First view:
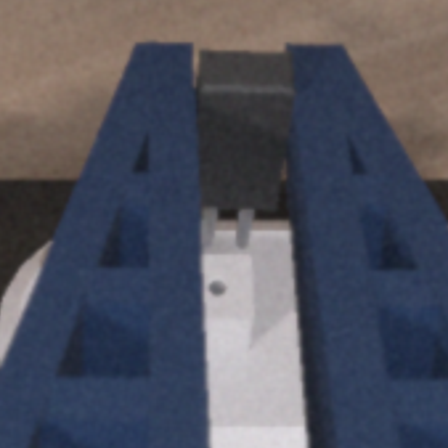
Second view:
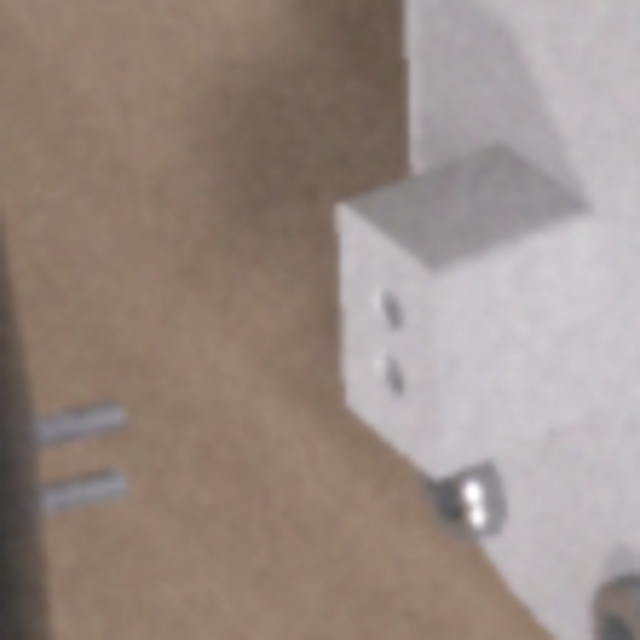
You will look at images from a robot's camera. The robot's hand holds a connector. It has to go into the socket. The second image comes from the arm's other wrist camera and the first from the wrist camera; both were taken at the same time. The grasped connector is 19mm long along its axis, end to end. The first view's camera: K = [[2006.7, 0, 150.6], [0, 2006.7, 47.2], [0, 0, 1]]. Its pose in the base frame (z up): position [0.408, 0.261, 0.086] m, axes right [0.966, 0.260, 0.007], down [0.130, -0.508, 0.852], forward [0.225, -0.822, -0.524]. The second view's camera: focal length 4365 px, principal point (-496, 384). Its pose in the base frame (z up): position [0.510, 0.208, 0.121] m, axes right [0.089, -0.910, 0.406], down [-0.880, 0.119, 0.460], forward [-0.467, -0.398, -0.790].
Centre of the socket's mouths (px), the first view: (200, 286)
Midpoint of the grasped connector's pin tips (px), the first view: (224, 242)
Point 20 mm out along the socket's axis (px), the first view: (211, 162)
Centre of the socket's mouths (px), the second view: (388, 341)
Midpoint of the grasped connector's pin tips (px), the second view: (119, 447)
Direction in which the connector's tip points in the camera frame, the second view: [0.96, -0.22, 0.15]
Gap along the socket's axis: 10.9 mm
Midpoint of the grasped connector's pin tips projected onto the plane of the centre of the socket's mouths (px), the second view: (416, 331)
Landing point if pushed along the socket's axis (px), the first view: (217, 305)
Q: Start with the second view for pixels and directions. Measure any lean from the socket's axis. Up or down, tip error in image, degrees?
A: Down 8°
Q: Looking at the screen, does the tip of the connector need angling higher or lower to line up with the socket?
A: Higher
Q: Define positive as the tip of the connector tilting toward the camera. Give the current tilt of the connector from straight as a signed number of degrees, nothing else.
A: 6
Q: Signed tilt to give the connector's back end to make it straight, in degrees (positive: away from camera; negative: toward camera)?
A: -6°
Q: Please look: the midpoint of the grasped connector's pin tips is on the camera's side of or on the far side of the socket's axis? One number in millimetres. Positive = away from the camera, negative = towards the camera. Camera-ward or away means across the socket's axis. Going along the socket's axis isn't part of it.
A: -2.0
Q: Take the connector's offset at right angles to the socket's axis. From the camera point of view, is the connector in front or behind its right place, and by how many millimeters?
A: In front, 2.0 mm
